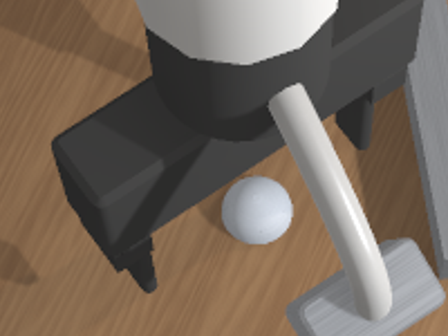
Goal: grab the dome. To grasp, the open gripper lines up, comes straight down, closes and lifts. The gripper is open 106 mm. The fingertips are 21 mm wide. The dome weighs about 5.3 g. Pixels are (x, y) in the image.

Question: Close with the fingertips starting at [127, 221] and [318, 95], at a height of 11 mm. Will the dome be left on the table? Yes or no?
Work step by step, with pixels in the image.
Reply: Way in: clear.
Between the pads: nothing. They close 4 mm to the side of it.
Answer: Yes
